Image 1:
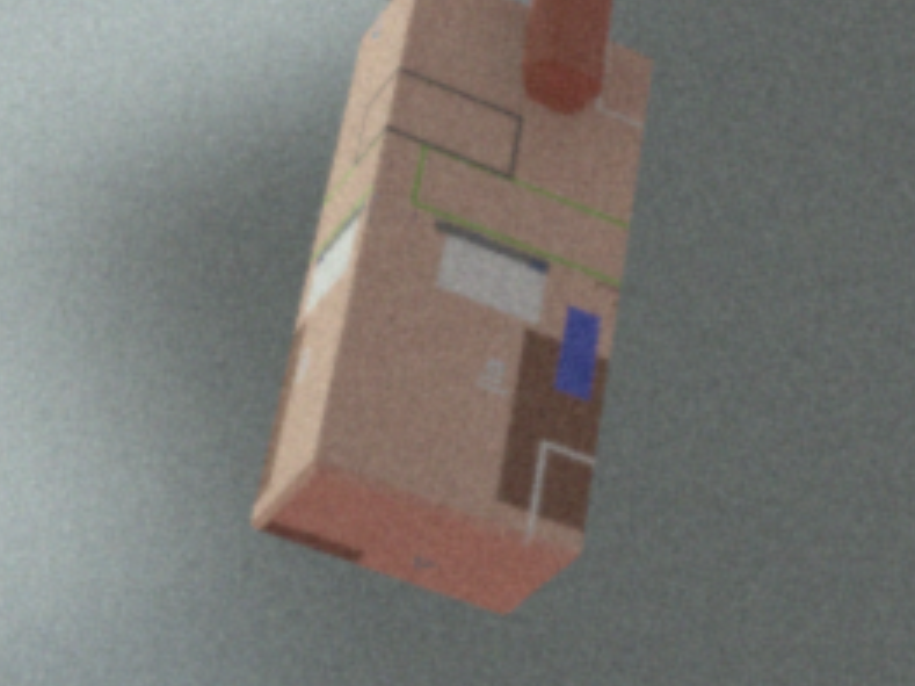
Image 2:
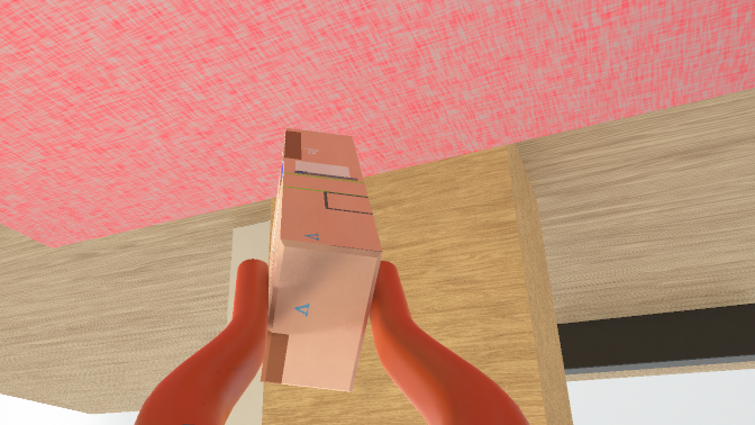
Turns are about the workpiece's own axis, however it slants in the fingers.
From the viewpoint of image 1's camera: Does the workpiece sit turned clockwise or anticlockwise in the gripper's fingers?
Anticlockwise

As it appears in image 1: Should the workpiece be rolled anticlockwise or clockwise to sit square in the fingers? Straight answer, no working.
Clockwise

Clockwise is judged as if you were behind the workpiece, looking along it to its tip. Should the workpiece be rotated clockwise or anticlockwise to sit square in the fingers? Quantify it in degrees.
6° anticlockwise

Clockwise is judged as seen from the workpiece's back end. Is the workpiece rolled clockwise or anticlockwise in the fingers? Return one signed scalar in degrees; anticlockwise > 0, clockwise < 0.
-6
